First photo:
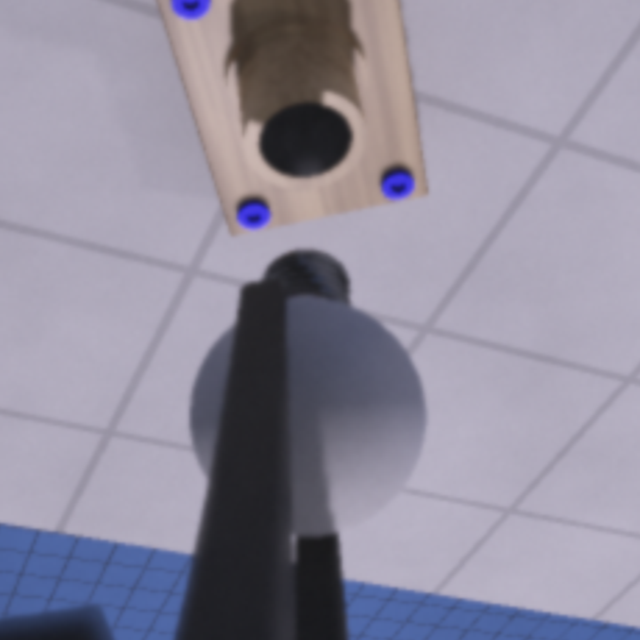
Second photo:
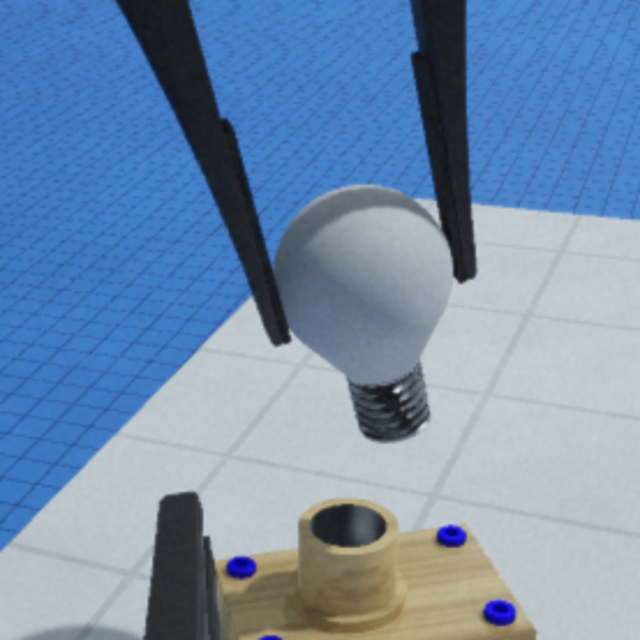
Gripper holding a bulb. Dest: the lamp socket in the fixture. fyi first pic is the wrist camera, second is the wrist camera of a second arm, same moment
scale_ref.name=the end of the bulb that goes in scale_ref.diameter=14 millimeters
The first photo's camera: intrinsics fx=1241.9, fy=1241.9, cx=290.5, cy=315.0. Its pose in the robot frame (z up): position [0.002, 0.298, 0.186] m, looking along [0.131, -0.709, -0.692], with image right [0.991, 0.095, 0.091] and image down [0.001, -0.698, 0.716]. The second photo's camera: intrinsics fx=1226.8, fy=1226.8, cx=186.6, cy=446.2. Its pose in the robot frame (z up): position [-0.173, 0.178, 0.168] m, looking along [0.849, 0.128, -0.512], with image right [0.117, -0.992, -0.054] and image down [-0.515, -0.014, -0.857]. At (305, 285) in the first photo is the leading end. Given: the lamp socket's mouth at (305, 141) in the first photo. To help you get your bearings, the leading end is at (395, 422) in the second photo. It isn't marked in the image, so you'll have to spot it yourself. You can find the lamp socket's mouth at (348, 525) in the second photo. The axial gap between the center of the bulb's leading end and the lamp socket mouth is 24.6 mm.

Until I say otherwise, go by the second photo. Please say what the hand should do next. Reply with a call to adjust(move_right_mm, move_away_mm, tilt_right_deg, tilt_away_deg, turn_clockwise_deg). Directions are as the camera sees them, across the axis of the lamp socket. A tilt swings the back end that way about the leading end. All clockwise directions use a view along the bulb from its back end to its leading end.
adjust(-8.4, 1.5, 12, 7, 0)
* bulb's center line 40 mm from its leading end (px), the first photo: (308, 456)
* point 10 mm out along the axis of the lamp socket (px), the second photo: (348, 482)
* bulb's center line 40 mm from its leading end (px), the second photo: (352, 234)
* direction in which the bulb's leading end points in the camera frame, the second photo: [0.27, 0.78, 0.56]
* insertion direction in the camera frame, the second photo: [0.05, 0.86, 0.51]
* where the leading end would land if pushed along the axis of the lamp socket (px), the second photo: (390, 531)
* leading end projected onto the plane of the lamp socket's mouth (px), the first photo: (290, 181)
